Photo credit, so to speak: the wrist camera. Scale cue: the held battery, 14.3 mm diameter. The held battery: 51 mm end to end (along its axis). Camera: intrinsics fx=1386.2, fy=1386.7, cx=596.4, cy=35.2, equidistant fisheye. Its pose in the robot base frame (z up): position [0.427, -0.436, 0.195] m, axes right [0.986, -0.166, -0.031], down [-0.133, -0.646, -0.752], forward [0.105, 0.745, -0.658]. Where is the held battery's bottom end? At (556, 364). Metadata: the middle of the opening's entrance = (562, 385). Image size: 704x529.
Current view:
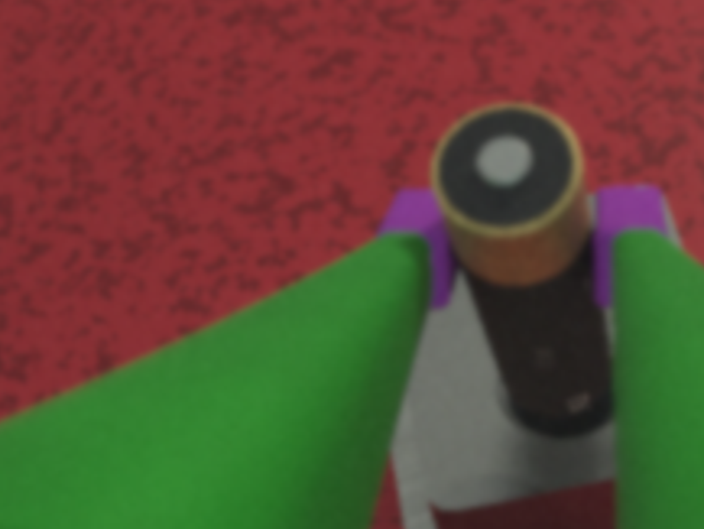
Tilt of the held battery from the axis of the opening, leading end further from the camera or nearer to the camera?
further
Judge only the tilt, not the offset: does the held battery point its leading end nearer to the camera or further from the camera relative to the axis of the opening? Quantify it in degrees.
further, 13°
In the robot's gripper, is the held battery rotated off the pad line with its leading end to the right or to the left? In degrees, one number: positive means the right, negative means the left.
3
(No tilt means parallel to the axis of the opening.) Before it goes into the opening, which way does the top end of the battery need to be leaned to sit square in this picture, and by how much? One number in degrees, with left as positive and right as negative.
-3°
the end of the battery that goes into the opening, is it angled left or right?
right
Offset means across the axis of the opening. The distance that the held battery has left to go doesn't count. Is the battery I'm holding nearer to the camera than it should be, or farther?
It's nearer than it should be.
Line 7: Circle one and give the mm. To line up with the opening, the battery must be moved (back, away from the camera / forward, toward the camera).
Back, away from the camera, 3.3 mm
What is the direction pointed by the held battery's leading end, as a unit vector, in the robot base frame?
[0.08, 0.22, -0.97]
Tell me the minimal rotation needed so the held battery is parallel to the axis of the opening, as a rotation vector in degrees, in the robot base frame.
[-13, 4, 0]
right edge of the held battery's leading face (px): (613, 358)
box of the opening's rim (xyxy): [506, 340, 617, 431]
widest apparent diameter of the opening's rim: 112 px
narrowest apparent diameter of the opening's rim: 91 px
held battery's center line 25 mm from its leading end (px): (534, 279)
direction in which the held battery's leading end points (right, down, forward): [0.07, 0.58, 0.81]
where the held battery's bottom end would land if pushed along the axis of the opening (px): (560, 406)
